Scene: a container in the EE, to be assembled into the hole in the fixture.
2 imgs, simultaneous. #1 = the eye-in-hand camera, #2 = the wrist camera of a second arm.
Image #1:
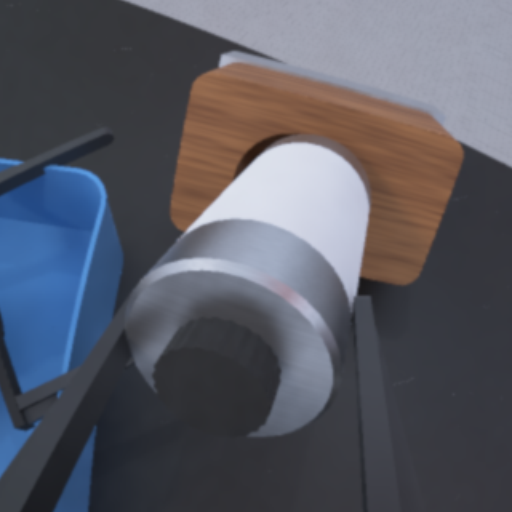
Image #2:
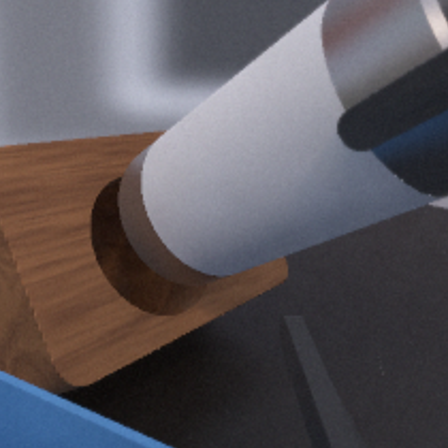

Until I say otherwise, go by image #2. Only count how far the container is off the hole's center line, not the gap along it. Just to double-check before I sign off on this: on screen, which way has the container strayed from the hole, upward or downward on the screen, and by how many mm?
Upward, 4.2 mm
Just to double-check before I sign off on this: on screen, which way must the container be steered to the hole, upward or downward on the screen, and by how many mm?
Downward, 4.2 mm
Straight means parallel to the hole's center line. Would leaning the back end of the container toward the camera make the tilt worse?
Yes
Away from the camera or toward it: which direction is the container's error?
Away from the camera.
